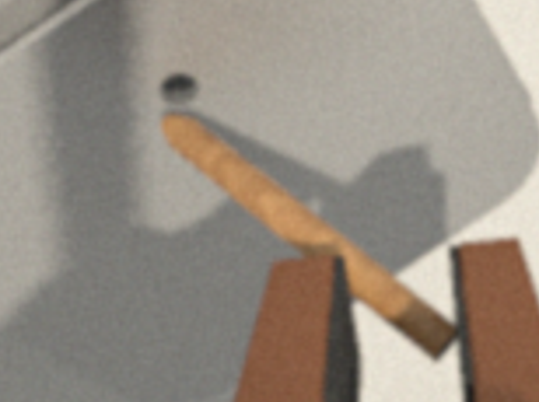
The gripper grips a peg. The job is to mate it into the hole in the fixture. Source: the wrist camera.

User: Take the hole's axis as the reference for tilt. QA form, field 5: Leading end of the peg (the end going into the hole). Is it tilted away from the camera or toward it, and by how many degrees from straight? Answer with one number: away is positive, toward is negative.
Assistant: -14°
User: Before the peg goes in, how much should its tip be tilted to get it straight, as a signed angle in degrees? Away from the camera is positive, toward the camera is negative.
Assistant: +14°
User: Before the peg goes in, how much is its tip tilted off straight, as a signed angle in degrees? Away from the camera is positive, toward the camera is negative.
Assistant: -14°
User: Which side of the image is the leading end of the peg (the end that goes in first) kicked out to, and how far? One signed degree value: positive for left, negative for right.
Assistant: 31°
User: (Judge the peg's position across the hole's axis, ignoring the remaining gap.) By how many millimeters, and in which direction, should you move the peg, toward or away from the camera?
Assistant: 3.6 mm toward the camera
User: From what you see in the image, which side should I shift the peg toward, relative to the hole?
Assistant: The right
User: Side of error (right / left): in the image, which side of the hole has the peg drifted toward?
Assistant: Left
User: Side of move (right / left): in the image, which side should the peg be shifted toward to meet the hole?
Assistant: Right
